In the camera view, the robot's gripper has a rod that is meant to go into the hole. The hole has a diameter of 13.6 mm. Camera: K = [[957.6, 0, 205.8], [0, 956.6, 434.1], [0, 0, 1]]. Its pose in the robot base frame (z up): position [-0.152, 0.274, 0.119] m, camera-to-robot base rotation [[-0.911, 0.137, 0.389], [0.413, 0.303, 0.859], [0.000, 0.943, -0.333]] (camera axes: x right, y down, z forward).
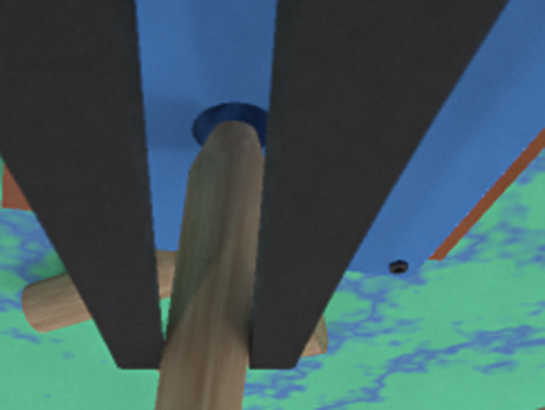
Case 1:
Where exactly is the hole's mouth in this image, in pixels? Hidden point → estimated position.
(234,130)
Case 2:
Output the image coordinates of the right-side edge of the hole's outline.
(276,129)
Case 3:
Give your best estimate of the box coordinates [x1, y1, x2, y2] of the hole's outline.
[192, 102, 276, 155]
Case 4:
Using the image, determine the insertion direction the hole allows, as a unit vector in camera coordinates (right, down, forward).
[0.00, -0.94, 0.33]
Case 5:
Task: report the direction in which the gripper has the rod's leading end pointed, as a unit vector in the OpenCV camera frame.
[0.13, -0.96, 0.25]
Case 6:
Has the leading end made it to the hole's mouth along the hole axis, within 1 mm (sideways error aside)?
Yes
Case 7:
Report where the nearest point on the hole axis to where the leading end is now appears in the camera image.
(234,133)
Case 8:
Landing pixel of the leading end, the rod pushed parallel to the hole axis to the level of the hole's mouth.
(235,129)
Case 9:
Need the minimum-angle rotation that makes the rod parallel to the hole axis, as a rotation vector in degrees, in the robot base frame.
[2, -9, 0]
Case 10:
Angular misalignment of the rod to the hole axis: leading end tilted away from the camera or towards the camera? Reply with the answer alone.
Towards
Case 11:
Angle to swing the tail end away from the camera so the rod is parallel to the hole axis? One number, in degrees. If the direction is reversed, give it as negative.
-5
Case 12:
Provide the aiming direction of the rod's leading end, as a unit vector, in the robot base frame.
[-0.15, -0.03, -0.99]
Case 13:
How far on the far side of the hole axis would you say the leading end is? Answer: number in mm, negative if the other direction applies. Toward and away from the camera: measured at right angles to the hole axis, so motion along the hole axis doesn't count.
0
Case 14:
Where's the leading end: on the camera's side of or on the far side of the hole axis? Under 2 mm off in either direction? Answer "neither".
neither
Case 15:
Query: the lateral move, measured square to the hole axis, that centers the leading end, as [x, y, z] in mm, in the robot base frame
[0.2, 0.0, 0.0]
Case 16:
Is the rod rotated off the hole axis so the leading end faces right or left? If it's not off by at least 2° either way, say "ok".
Right
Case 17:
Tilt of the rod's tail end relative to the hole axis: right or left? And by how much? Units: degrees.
7° left
